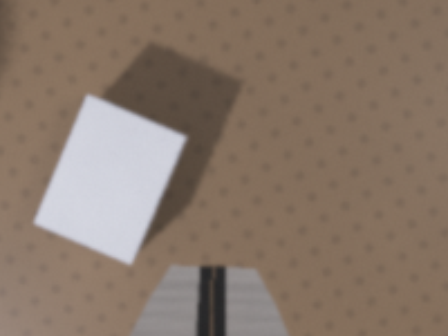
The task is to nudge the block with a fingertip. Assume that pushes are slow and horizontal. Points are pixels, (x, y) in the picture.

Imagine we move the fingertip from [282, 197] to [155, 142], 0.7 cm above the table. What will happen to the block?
It slides, and turns counterclockwise by about 15° (seen from above).

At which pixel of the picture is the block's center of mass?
[114, 178]

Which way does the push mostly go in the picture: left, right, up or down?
left
